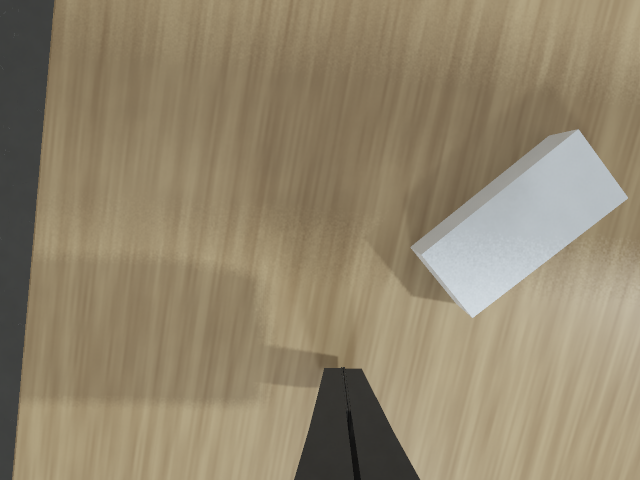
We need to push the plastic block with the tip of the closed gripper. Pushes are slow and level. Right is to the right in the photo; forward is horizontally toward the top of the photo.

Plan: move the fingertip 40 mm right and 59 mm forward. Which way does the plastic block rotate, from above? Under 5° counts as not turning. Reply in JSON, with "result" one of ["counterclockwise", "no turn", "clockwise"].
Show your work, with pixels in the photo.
The push goes from (342, 383) to (453, 230).
In the photo, it goes mostly up.
The center of mass is at (511, 224).
The push's line passes left of the center of mass.
Pushing up, left of the center of mass, turns it clockwise.
Answer: {"result": "clockwise"}
